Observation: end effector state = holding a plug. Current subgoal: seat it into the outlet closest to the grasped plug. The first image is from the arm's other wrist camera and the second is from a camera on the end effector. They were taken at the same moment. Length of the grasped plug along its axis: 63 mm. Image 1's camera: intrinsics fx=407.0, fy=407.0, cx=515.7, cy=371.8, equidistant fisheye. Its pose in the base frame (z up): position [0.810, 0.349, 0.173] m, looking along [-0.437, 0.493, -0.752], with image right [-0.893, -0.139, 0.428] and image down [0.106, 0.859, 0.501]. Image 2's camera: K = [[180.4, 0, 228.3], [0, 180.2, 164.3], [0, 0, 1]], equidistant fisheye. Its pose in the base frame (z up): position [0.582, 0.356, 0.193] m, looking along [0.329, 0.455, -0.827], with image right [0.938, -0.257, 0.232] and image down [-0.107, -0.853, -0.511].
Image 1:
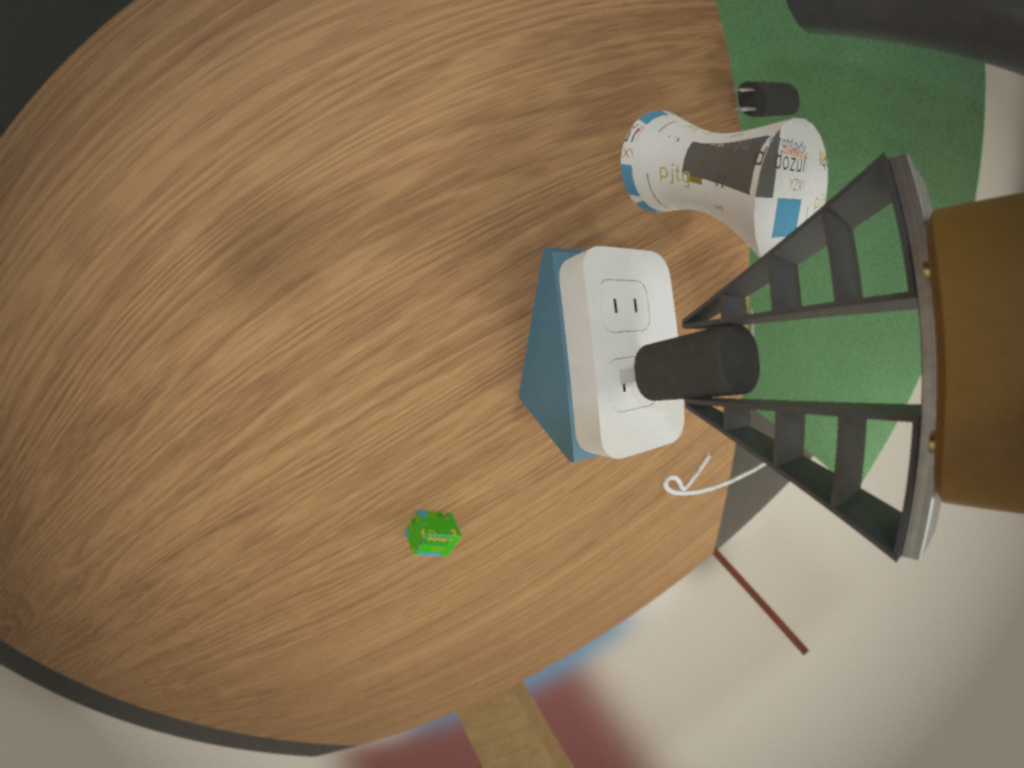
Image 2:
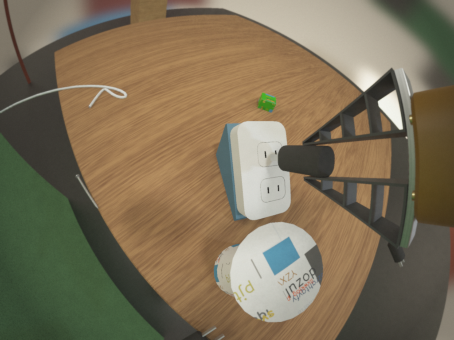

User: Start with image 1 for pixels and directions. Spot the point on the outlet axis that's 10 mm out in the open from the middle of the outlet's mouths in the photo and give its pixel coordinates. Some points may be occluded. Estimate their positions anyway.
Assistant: (648, 382)
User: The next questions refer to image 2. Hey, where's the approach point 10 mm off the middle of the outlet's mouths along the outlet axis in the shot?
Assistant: (276, 153)
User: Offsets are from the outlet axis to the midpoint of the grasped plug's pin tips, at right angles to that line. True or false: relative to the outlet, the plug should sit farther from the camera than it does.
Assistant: False
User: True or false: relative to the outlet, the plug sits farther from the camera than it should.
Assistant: True
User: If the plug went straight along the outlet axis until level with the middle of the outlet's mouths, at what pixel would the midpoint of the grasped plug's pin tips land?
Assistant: (274, 157)
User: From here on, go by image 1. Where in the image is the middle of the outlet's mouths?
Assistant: (634, 382)
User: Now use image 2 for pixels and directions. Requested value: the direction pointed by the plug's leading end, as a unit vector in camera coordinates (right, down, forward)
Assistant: [-0.41, -0.09, 0.91]
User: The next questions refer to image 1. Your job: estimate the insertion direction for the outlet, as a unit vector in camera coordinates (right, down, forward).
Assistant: [-0.44, 0.02, 0.90]
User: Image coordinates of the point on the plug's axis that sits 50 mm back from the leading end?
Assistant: (714, 362)
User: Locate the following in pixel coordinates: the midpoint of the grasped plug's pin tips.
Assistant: (632, 375)
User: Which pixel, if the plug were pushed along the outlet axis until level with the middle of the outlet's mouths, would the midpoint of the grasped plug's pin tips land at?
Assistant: (627, 376)
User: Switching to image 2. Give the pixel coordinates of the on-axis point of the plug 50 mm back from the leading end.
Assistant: (314, 160)
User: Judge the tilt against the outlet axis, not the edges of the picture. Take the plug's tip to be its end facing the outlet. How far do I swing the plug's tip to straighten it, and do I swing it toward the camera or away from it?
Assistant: 5°, away from the camera
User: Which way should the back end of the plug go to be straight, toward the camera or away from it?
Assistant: Toward the camera, by 5°.
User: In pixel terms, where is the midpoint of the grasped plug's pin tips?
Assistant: (275, 157)
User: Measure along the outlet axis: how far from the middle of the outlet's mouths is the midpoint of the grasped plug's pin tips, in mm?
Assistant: 3.2 mm
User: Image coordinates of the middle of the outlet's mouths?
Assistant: (270, 154)
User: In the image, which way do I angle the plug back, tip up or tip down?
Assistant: Tip down
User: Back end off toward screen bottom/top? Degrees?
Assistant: Toward screen bottom, 5°
